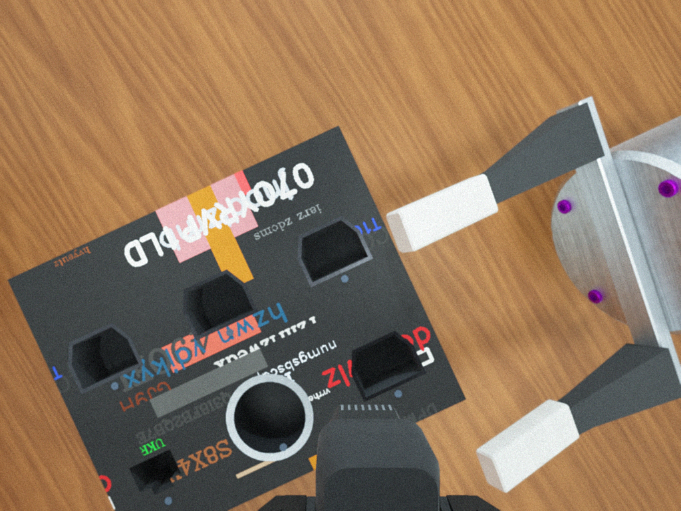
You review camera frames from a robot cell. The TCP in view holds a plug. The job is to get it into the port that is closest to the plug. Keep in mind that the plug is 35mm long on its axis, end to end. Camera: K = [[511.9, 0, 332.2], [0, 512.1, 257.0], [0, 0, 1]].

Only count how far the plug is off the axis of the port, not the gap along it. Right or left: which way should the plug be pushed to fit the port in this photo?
It should be pushed to the right.

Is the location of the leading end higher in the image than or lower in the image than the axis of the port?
Lower

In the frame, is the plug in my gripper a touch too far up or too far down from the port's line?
down

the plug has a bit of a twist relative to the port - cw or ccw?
cw

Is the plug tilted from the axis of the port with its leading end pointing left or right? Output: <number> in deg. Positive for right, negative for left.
0
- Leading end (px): (365,432)
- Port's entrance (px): (384,364)
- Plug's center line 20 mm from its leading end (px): (373,472)
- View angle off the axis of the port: 13 degrees
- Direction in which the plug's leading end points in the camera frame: [0.00, 0.00, 1.00]

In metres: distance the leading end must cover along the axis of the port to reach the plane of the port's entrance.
Unclear from nearly end-on: roughly 0.0280 to 0.0430 m. A side view would settle it.
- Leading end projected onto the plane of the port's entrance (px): (357,392)
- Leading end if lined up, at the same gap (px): (399,396)
